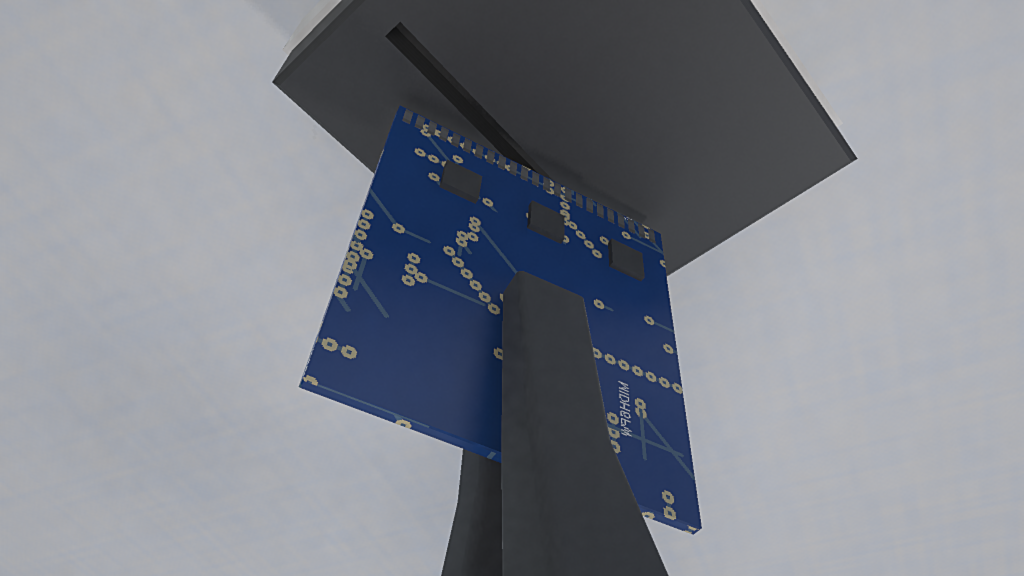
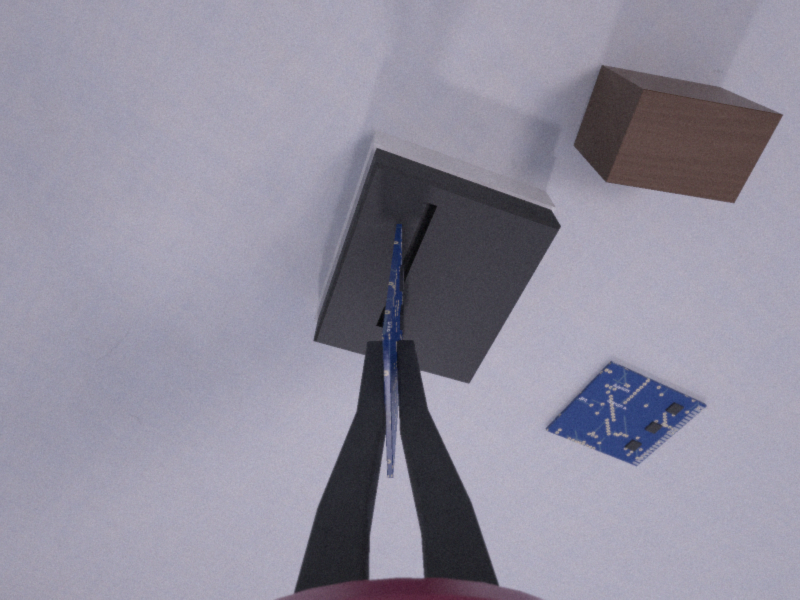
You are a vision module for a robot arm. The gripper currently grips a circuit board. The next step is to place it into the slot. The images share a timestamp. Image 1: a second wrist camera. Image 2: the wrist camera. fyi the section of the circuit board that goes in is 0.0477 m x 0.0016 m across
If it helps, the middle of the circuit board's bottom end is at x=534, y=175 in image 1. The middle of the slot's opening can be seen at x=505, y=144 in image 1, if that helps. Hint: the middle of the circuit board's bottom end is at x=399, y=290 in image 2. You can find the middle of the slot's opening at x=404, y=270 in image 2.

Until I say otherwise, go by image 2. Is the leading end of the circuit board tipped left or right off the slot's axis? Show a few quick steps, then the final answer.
Leading end at x=399, y=290
50 mm back along its center line: x=390, y=394
If it were straight, that would be at x=400, y=397
The difference has a component of 10.8 px left
At about 3.97 px/mm, that's 10.8 / 3.97 = 2.7 mm
Its rear end leans asin(2.7 / 50) = 3° that way, so its leading end points right
=> Right
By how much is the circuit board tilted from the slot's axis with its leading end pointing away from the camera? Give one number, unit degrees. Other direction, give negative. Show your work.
Leading end at x=399, y=290
50 mm back along its center line: x=390, y=394
If it were straight, that would be at x=400, y=397
The difference has a component of 2.3 px closer to the camera
At about 2.9 px/mm, that's 2.3 / 2.9 = 0.8 mm
Its rear end leans asin(0.8 / 50) = 1° that way, so its leading end points farther from the camera
=> 1
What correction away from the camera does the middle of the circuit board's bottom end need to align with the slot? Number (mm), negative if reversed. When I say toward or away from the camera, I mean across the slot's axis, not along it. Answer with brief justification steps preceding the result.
Image 2: leading end at x=399, y=290, slot at x=404, y=270
Image 1: leading end at x=534, y=175, slot at x=505, y=144
Let g be the gap along the axis, d the offset away from image 2's camera, and s the offset to the right in image 2
s ≈ -1.6 mm
In image 2 it looks 6.5 mm out along the axis: 0.51 g + 0.86 d + 0.01 s = 6.5
In image 1 it looks 5.0 mm across the axis (right is positive): 0.91 d + 0.41 s = 5.0
Solving: g = 2.3 mm, d = 6.2 mm
=> -6.2
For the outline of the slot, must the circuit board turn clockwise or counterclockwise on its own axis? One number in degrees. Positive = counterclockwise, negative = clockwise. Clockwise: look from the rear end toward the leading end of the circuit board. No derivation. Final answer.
-21
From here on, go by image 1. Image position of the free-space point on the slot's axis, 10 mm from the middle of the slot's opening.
x=503, y=176
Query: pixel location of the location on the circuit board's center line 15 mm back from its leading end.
x=530, y=231
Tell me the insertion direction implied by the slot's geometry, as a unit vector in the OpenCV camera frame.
[0.02, -0.62, 0.78]
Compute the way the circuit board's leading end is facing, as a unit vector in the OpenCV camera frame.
[0.06, -0.66, 0.75]
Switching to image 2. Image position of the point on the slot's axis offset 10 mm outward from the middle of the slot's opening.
x=404, y=286
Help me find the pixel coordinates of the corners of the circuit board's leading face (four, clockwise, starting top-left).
x=396, y=225, x=401, y=225, x=402, y=346, x=398, y=346
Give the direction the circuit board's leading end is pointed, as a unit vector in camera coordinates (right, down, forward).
[0.05, -0.54, 0.84]
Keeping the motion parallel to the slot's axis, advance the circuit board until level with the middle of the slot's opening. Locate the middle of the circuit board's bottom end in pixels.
x=399, y=286
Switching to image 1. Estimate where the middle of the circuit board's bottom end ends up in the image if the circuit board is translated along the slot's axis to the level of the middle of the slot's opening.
x=534, y=168
